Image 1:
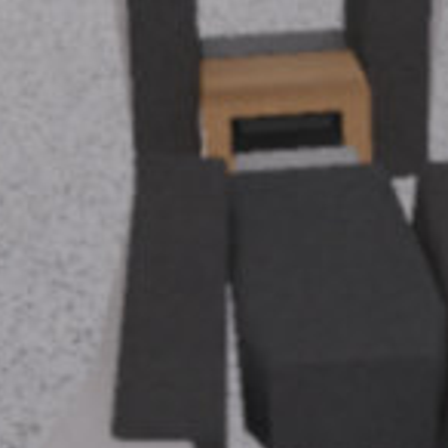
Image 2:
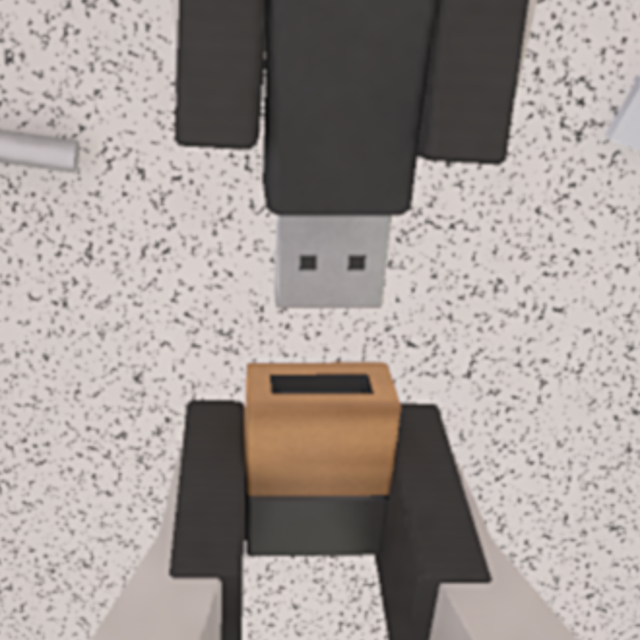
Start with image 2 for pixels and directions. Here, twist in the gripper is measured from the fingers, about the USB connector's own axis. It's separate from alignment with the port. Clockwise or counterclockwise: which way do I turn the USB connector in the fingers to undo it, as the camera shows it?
clockwise

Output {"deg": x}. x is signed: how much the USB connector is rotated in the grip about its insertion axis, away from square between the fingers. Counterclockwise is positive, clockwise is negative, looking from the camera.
{"deg": 5}
